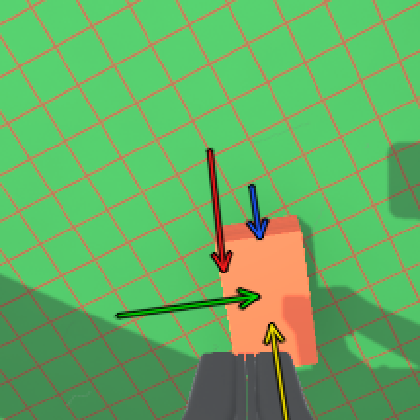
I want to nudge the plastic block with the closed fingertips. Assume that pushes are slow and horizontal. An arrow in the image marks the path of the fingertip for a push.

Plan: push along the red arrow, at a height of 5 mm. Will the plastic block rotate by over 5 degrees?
Yes.
